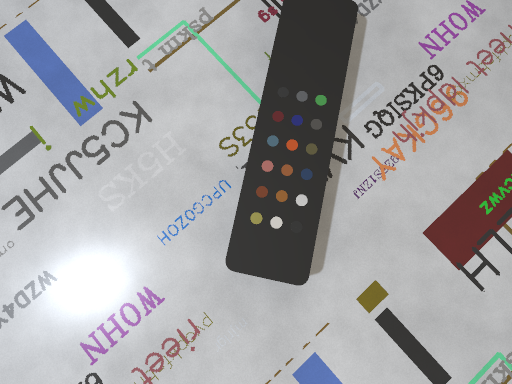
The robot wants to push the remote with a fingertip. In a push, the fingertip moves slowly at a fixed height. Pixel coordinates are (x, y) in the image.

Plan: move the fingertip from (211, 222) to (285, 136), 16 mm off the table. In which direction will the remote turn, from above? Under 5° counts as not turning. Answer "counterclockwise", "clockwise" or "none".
counterclockwise
